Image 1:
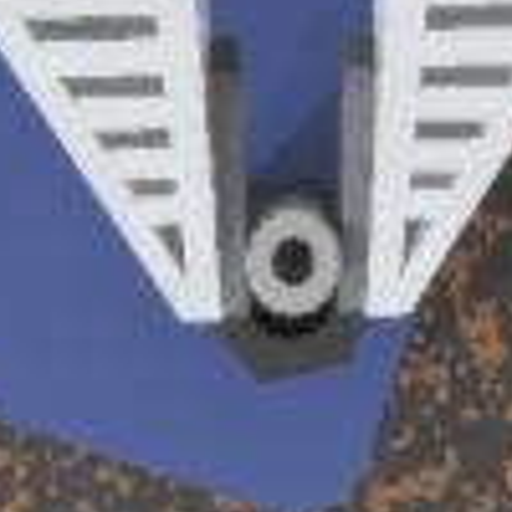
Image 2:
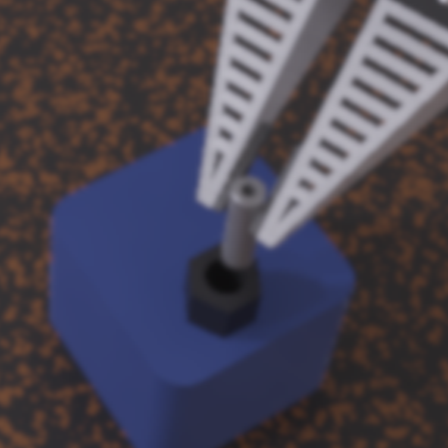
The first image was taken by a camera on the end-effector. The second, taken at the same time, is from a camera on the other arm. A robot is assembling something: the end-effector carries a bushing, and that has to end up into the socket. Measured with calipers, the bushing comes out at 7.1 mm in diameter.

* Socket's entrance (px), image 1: (289, 285)
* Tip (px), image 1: (293, 243)
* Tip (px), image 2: (238, 254)
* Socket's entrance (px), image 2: (224, 276)
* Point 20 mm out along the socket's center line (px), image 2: (234, 227)
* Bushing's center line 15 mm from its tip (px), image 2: (244, 215)
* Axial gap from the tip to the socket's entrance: 5 mm
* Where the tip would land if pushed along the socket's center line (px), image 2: (235, 266)
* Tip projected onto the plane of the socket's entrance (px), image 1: (292, 240)

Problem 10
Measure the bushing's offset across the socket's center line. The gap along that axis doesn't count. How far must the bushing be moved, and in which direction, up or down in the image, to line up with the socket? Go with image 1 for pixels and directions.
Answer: 4 mm down

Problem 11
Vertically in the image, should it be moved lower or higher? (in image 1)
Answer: Lower
